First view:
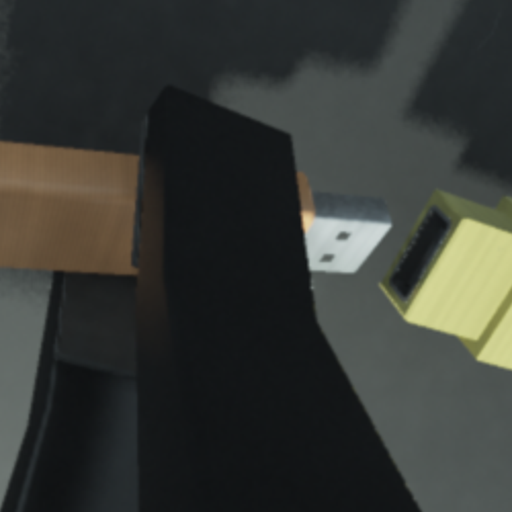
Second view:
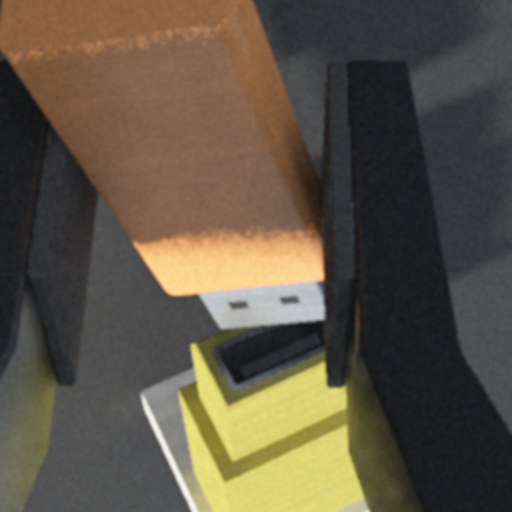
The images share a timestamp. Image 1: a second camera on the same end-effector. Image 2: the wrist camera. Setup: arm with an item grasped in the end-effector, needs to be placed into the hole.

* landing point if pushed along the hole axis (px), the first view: [419, 252]
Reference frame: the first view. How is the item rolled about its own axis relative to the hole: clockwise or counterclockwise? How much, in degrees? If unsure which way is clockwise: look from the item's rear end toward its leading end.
27 degrees clockwise
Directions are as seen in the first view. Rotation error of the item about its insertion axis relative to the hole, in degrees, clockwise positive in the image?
+27
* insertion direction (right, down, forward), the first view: [0.90, 0.27, 0.35]
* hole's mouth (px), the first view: [419, 253]
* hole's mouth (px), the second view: [276, 345]
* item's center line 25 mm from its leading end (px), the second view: [216, 190]
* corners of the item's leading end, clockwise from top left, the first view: [385, 197], [393, 224], [354, 273], [348, 247]
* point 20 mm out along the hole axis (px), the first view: [298, 215]
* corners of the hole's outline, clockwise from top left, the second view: [216, 350], [316, 306], [336, 340], [235, 386]
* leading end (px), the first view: [369, 236]
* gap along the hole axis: 9 mm
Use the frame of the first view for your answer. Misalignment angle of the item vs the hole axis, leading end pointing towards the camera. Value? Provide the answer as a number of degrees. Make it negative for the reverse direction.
4
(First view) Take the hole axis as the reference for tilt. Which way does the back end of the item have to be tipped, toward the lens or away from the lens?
Toward the lens
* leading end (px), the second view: [275, 305]
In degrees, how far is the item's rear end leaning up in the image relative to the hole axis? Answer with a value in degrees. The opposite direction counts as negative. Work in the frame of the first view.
-12
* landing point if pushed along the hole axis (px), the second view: [278, 344]
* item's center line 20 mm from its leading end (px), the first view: [232, 225]
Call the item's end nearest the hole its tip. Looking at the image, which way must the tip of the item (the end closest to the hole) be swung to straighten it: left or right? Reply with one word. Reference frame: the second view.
left
